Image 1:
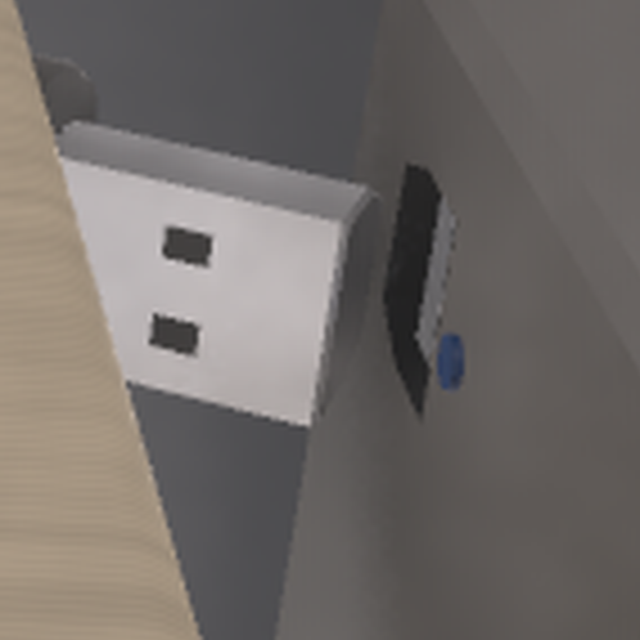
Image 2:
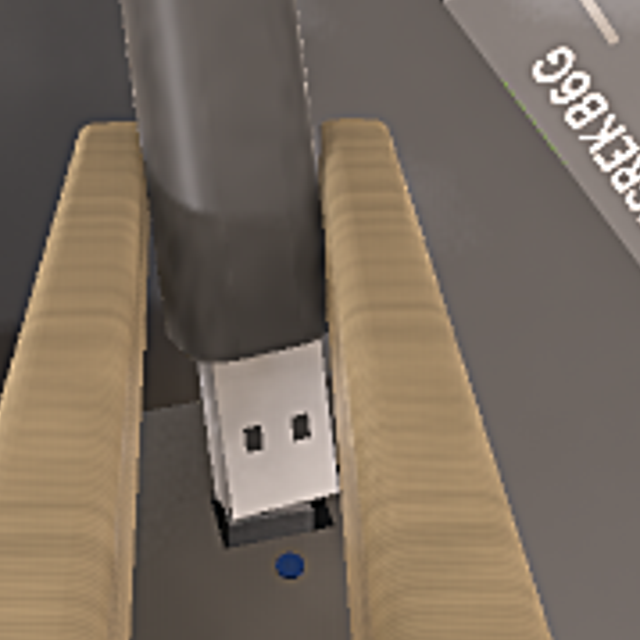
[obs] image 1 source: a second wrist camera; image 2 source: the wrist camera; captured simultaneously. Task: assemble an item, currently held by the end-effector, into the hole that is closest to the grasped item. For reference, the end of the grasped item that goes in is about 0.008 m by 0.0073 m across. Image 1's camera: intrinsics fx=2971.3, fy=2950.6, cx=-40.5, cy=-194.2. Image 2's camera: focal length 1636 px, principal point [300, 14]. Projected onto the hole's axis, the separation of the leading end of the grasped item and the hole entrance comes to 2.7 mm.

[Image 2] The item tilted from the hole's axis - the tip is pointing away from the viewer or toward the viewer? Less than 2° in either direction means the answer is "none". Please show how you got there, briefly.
If it were straight, the item would be seen about 42° from end-on
It's seen about 66° from end-on
Its back end leans 66 - 42 = 24° away from the viewer, so its tip points toward the viewer
So: toward
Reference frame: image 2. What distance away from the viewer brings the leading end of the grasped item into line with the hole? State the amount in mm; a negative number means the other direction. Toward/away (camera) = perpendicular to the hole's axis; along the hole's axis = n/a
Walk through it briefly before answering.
Image 2: tip at [271, 489], hole at [267, 498]
Image 1: tip at [354, 294], hole at [415, 276]
Let g be the gap along the axis, d the offset away from image 2's camera, and s the offset to the right in image 2
s ≈ 0.3 mm
In image 2 it looks 0.6 mm out along the axis: 0.67 g + 0.75 d = 0.6
In image 1 it looks 2.2 mm out along the axis: 0.96 g + 0.2 d - 0.17 s = 2.2
Solving: g = 2.7 mm, d = -1.6 mm
So: 1.6
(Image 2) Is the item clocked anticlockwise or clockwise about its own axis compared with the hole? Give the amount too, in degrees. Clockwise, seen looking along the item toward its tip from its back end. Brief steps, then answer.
Across its tip, its midline runs from [219, 503] to [322, 476]
Matched to the hole, that would run from [218, 501] to [324, 478]
So it's rolled about 5° anticlockwise
So: anticlockwise, 5°
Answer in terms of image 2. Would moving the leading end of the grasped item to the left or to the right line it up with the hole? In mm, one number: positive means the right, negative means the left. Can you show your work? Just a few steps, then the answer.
Tip at [271, 489], hole at [267, 498]
Gap along the axis ≈ 2.7 mm
Pushed straight in, it lands at [271, 515]
Its miss has a component of 3.9 px to the right
Scale that way ≈ 13.44 px/mm
Offset = 3.9 / 13.44 = 0.3 mm
So: -0.3
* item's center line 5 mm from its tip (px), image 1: [224, 263]
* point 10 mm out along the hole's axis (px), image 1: [155, 259]
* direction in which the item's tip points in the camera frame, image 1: [0.93, 0.18, -0.31]
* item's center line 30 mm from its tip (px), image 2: [219, 89]
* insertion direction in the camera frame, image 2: [-0.01, 0.85, 0.53]
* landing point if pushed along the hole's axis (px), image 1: [424, 299]
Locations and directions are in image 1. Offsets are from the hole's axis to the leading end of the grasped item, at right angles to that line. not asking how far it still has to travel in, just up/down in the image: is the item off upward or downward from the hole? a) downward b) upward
a
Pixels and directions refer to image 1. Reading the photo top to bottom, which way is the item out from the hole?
Toward the bottom
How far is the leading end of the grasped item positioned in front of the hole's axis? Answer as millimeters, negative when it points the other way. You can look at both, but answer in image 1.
1.4
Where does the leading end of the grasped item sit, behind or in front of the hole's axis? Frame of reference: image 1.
in front
